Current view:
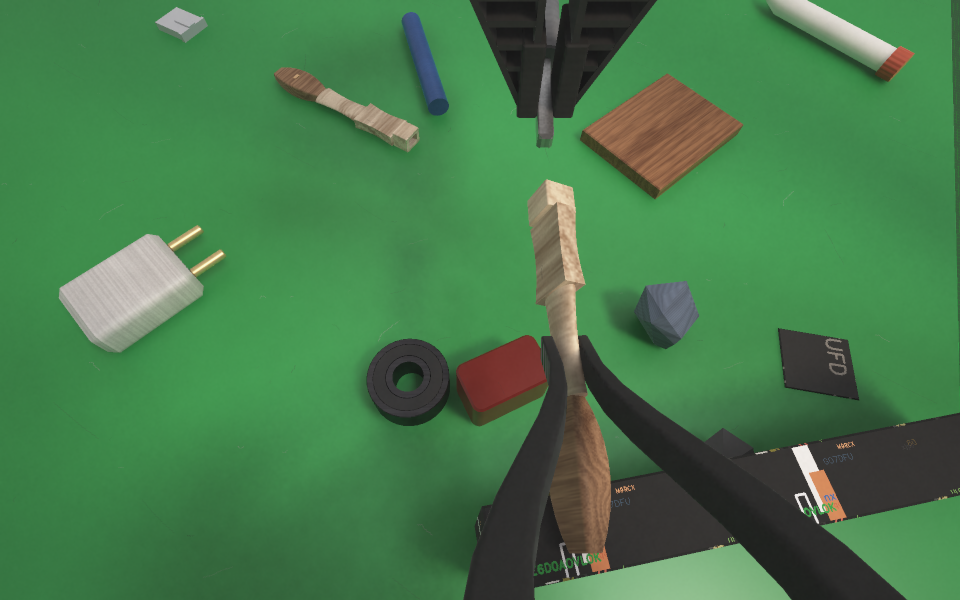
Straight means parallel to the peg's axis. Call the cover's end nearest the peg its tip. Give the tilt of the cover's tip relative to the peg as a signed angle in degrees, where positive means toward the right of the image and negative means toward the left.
-2.5°

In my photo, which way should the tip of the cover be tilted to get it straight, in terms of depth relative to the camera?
Toward the camera

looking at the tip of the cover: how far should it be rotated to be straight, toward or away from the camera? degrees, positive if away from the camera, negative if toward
-9.2°

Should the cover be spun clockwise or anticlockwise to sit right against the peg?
anticlockwise

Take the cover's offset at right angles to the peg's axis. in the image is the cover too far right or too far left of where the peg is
too far right

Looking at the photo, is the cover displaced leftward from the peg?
No

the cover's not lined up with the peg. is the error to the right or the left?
to the right

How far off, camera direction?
2.1 mm too close to the camera.

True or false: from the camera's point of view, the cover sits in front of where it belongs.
True

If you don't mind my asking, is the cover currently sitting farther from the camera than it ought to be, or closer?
closer

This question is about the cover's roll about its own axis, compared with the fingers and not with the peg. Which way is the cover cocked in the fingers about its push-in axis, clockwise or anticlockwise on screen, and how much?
clockwise, 24.9°
